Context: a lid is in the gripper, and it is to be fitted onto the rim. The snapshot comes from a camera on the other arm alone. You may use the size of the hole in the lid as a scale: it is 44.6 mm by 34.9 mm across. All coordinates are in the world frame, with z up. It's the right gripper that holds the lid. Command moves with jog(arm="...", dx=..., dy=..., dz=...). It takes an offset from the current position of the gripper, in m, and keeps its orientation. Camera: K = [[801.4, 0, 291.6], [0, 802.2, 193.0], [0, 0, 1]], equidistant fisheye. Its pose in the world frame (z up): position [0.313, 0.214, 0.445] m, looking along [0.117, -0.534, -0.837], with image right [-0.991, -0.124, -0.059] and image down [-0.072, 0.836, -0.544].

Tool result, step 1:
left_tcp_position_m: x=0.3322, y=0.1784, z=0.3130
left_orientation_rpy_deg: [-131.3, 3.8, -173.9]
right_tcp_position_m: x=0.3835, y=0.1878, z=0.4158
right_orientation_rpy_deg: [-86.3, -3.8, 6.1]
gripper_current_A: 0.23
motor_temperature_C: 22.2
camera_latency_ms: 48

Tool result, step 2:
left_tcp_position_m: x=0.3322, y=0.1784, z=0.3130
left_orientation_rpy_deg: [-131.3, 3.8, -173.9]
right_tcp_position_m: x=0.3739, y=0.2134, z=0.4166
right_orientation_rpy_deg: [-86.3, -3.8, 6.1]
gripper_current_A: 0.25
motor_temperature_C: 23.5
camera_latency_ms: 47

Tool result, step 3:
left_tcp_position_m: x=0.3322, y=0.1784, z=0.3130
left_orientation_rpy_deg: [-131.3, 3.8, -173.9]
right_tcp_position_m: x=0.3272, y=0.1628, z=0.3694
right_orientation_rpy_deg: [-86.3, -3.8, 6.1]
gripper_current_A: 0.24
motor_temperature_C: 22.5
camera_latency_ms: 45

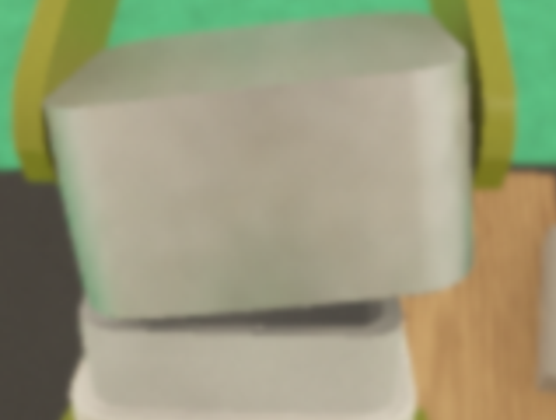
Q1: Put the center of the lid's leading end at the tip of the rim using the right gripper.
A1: jog(arm="right", dx=0.0051, dy=0.0023, dz=-0.0054)
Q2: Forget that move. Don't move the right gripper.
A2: jog(arm="right", dx=0.0000, dy=0.0000, dz=0.0000)
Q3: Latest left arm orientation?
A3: [-131.3, 3.8, -173.9]
